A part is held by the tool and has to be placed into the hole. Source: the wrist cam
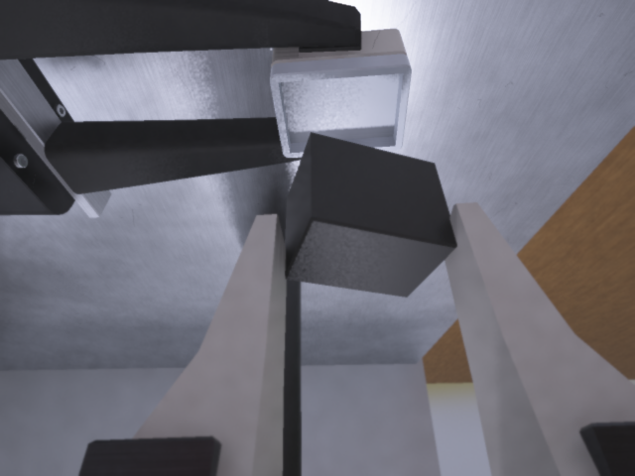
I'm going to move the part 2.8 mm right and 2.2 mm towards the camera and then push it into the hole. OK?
Not yet. That move goes the wrong way. Roll the part 21° counterclockwise, as seen from its back end. Move the part 2.8 mm left and 2.2 mm towards the camera. Then guide it straight in.
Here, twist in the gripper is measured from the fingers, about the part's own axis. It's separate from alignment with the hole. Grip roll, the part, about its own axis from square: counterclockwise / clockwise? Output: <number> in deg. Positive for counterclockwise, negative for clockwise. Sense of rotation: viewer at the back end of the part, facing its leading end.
-21
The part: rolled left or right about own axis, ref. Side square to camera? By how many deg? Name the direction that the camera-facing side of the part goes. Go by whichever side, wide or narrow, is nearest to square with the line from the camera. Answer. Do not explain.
Right, 27°
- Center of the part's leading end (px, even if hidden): [357, 179]
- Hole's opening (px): [341, 116]
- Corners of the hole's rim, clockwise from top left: [278, 82], [403, 73], [395, 146], [289, 153]
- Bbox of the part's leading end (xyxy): [289, 132, 431, 217]
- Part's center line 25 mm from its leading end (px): [365, 255]
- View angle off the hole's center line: 35°
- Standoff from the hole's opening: 26.0 mm
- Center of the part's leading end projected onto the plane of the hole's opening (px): [350, 121]
